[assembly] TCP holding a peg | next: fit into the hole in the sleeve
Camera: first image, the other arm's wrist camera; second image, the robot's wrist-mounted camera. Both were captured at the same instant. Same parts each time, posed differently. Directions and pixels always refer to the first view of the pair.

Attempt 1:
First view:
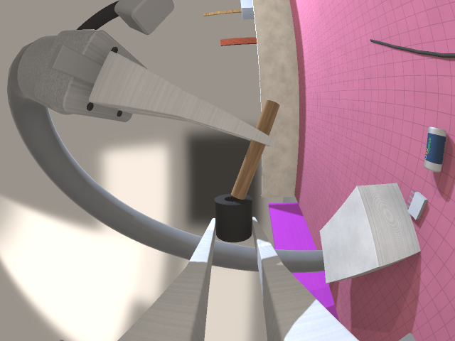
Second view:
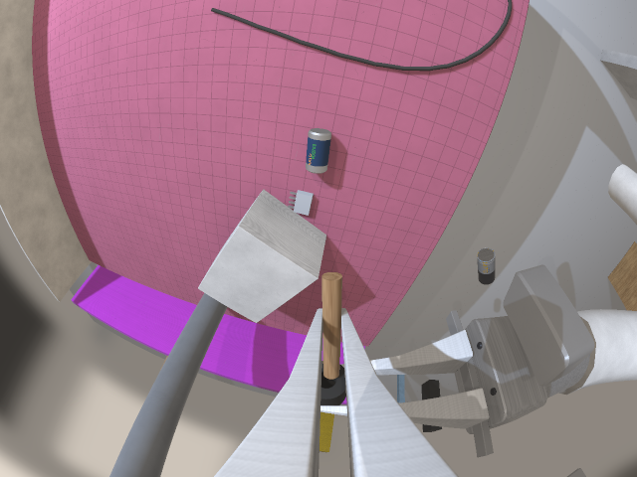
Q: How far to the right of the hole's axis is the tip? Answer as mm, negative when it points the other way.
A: 2.7
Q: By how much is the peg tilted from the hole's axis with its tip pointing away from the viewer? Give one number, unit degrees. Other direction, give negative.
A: 1
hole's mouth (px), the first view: (233, 198)
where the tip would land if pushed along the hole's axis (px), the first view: (237, 199)

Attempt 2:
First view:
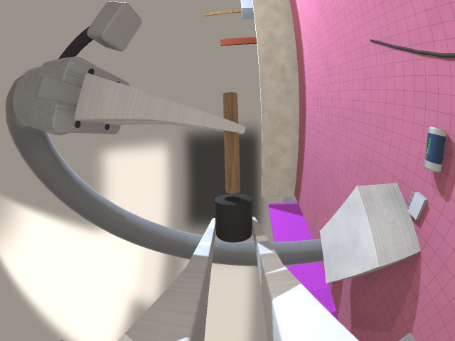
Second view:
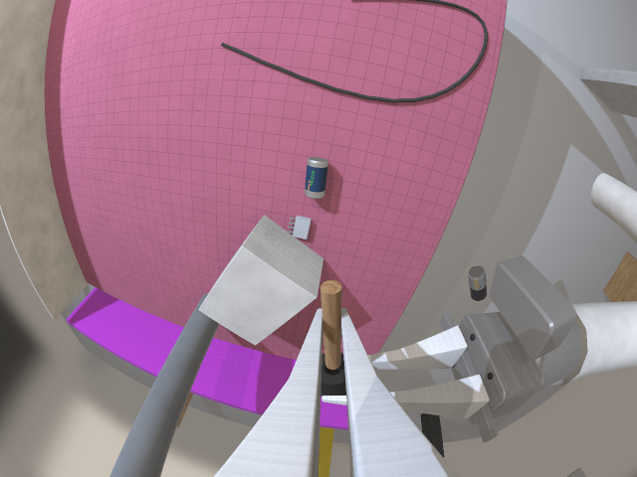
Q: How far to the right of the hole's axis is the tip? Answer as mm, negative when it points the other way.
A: 0.0
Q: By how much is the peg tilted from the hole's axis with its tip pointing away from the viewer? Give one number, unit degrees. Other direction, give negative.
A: 0
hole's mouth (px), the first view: (233, 198)
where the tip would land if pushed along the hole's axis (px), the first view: (233, 198)

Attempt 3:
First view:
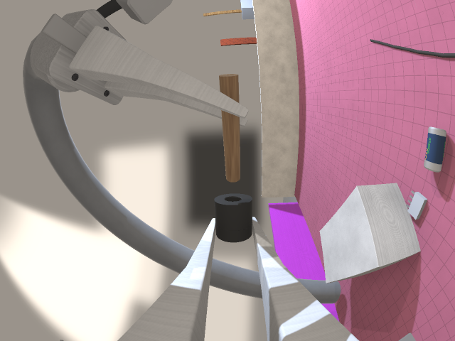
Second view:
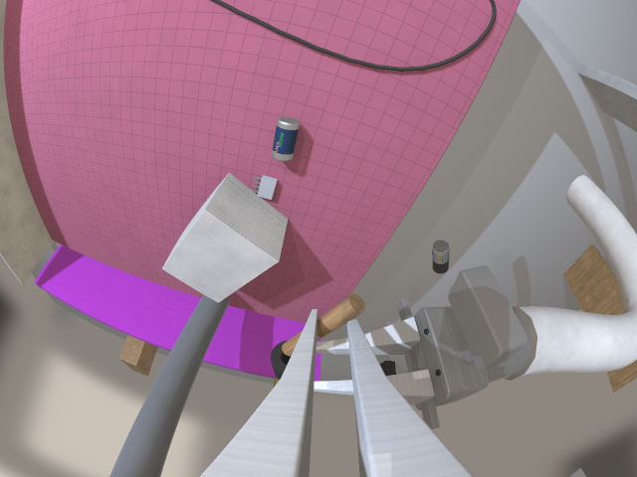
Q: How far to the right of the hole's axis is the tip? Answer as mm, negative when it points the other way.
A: 0.3
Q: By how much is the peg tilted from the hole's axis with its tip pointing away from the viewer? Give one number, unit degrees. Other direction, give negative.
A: 30
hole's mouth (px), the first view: (233, 198)
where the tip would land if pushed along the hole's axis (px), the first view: (233, 198)
